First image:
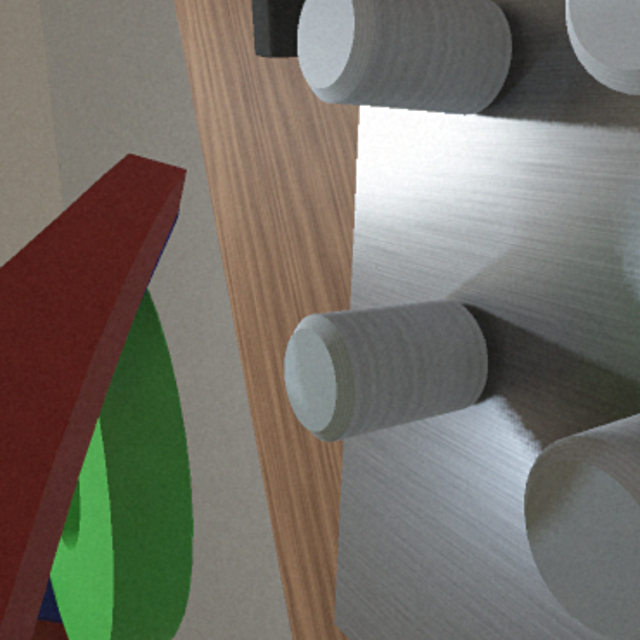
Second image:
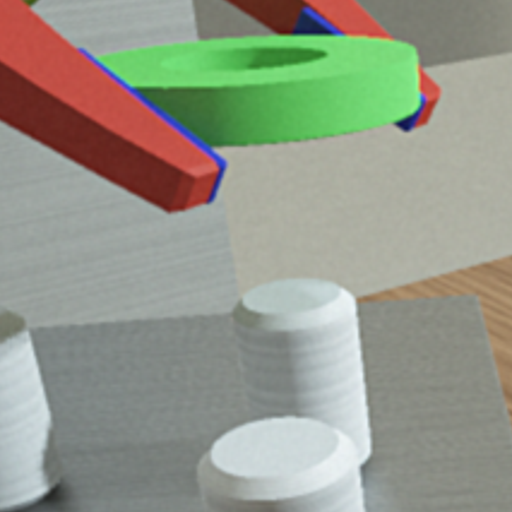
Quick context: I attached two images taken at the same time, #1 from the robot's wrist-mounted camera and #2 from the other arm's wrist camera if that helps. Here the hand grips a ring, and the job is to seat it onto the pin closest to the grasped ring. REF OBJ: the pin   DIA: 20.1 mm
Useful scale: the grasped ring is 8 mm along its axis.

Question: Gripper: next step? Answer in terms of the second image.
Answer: Tilt the ring's tail end 2.7° toward the camera, pivoting on its leading end. Shift the ring 2 mm right. Then guide it straight on.
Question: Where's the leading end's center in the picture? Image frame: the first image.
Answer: [122, 429]
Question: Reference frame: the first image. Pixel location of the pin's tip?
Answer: [308, 379]
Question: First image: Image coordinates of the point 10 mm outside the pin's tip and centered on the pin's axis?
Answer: [250, 390]
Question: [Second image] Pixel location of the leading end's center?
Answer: [252, 112]
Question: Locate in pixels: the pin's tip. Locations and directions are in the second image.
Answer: [291, 295]
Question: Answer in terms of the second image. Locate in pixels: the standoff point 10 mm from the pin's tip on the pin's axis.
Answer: [283, 236]
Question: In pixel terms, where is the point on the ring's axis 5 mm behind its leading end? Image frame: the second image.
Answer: [248, 78]
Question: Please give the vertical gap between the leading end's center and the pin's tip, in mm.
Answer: 29 mm
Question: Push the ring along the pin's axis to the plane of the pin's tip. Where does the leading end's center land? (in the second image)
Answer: [278, 293]
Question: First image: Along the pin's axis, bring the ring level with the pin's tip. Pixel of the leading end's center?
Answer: [315, 392]
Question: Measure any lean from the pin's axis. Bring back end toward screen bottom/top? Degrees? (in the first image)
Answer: Toward screen top, 2.4°
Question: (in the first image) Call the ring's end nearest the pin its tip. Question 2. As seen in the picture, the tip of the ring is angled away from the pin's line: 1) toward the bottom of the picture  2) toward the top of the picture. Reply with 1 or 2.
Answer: 2
